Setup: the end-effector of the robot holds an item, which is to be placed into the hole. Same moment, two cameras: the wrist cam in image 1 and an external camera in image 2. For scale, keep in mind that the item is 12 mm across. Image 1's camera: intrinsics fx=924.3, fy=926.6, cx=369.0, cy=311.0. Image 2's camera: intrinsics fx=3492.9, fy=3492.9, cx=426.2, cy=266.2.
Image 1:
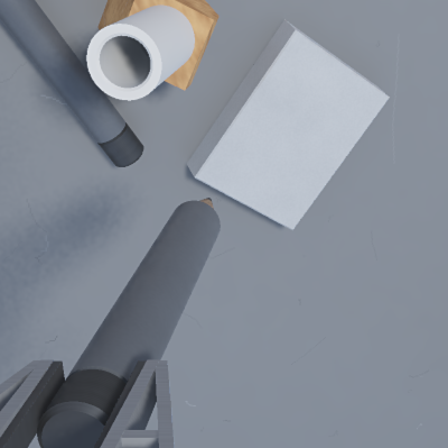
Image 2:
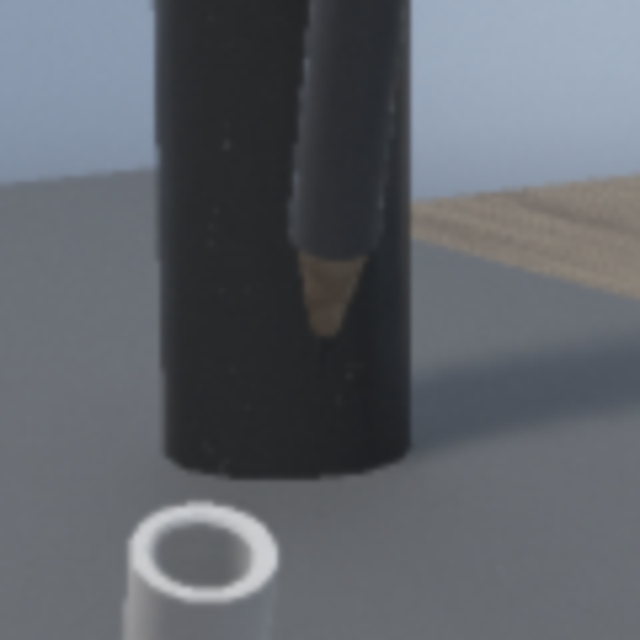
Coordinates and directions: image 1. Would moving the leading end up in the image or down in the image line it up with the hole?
Up
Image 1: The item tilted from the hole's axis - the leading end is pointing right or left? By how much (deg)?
0°
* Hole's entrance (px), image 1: (124,62)
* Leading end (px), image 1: (209,199)
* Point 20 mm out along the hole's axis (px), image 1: (103,75)
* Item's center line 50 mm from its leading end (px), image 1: (172,267)
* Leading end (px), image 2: (321,357)
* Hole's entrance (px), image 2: (203,552)
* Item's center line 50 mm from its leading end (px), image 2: (353,49)
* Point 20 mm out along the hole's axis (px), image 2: (213,430)
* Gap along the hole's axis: 4.2 mm
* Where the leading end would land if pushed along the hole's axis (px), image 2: (319,381)
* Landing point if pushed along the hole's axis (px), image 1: (211,195)
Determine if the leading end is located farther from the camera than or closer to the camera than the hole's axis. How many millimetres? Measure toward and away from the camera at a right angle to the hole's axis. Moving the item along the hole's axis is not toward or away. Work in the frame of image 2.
Farther, 37.7 mm
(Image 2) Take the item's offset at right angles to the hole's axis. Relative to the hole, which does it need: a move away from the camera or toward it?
toward
